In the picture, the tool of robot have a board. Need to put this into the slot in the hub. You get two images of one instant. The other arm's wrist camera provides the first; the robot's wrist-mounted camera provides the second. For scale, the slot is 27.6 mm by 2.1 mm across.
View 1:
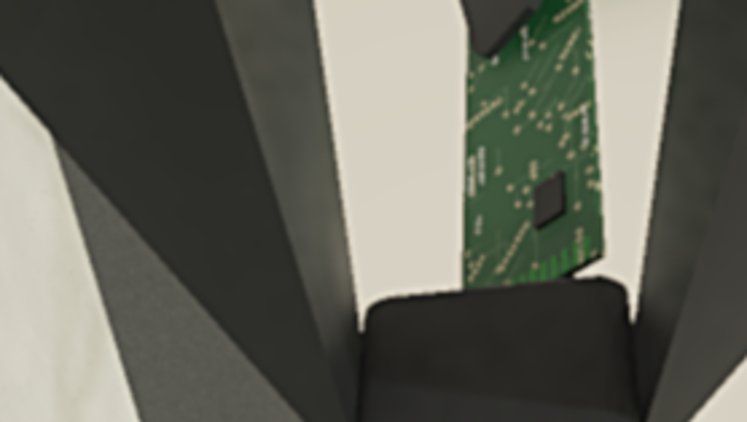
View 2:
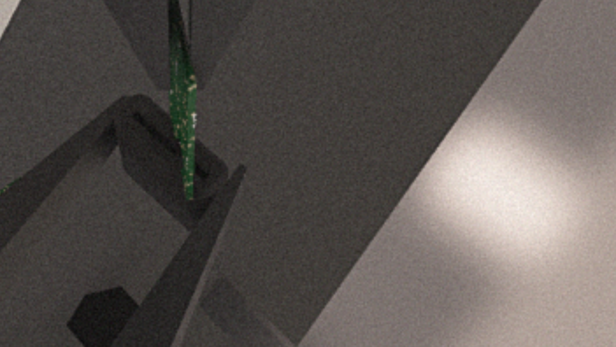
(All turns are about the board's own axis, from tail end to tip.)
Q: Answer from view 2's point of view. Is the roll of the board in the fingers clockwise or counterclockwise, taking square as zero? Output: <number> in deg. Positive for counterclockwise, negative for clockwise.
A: 10
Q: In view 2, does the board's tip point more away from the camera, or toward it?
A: Away
